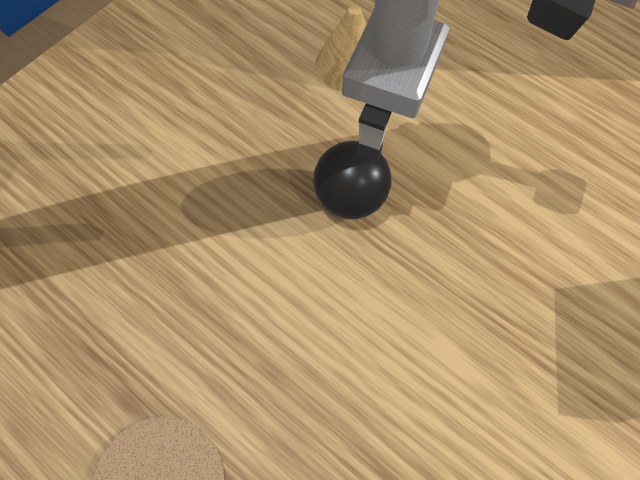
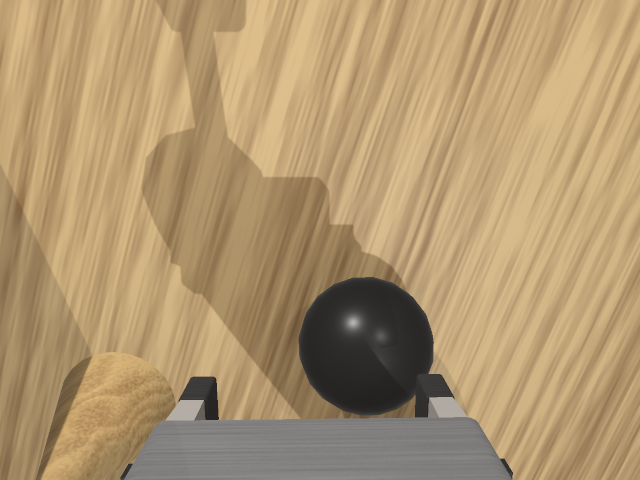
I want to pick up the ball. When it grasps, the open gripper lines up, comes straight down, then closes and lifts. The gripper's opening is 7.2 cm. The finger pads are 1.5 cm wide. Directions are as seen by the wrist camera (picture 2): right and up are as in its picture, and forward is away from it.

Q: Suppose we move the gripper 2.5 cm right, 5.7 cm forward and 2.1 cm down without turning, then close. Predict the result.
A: It slips out of the fingers as they lift.

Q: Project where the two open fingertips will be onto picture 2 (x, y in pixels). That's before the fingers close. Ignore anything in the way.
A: [294, 399] and [440, 397]

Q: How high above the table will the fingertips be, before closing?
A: 6.0 cm

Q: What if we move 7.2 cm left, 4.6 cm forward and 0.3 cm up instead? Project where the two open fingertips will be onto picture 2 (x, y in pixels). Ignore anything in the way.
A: [87, 356] and [241, 354]

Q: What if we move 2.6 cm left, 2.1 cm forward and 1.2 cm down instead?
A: [165, 410] and [340, 408]

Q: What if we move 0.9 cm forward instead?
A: [223, 390] and [410, 388]

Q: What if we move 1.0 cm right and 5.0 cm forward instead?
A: [263, 361] and [413, 359]

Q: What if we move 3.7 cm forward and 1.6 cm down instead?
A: [237, 403] and [397, 401]

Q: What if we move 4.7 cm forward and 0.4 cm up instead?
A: [241, 353] and [393, 352]

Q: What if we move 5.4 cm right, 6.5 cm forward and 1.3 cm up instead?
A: [352, 326] and [492, 325]
